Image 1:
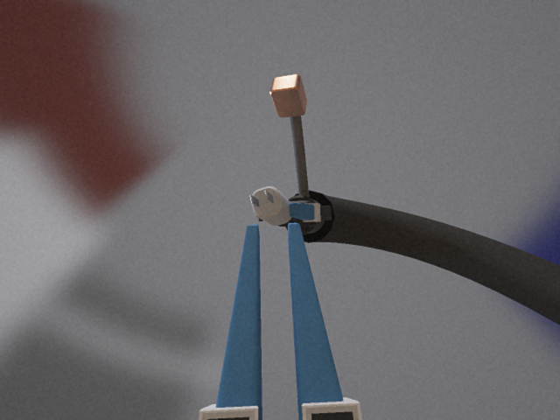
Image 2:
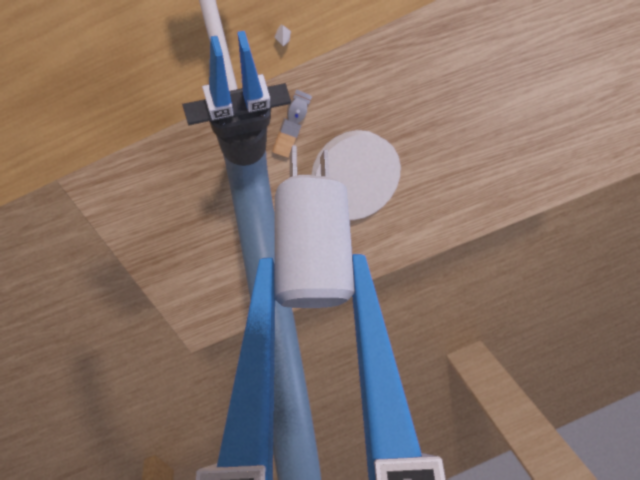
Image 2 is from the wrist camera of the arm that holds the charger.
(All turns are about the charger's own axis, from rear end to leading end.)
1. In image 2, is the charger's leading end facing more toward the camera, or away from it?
away

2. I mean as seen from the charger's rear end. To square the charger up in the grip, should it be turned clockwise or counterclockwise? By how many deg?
14.9° counterclockwise
